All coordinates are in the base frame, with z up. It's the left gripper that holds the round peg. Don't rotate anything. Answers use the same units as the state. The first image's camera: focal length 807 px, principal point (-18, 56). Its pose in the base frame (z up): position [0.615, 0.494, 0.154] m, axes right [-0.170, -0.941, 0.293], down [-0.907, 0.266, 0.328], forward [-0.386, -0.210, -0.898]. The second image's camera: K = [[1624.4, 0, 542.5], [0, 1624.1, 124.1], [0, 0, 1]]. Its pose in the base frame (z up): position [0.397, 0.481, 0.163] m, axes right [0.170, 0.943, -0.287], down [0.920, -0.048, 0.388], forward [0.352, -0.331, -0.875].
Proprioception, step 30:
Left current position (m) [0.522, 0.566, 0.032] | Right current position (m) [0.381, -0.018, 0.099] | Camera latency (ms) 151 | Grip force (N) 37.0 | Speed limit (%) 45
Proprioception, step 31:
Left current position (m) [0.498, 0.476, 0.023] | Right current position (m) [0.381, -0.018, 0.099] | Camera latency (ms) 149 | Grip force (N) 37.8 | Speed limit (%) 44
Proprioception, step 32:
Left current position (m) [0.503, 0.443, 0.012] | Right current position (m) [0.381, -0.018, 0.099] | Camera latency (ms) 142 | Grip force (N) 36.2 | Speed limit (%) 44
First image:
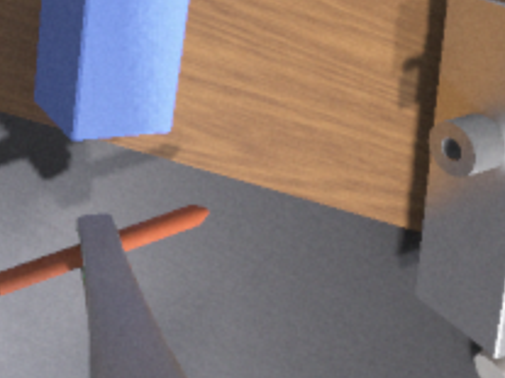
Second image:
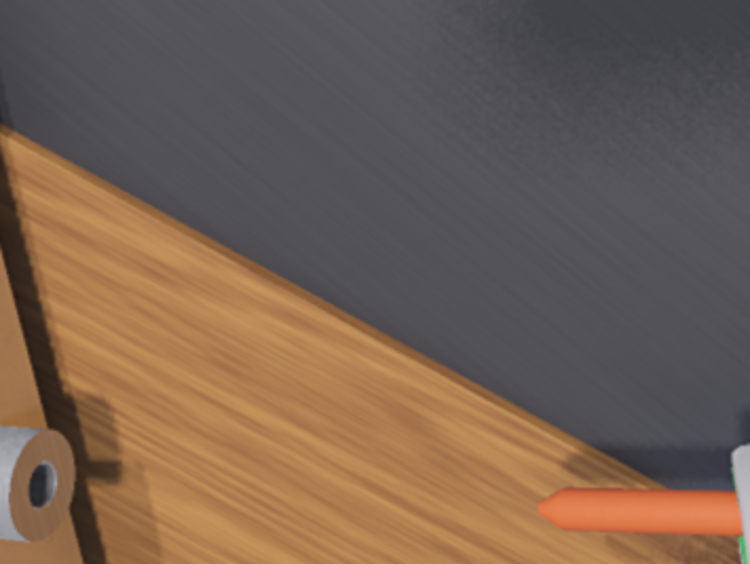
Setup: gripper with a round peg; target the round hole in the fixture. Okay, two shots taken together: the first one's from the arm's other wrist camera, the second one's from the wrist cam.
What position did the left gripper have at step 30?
[0.522, 0.566, 0.032]
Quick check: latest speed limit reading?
44%
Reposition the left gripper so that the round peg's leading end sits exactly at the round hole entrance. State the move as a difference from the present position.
[-0.004, -0.065, 0.004]
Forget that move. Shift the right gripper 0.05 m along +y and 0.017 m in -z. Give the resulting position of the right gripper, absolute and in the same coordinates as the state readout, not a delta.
[0.381, 0.032, 0.082]
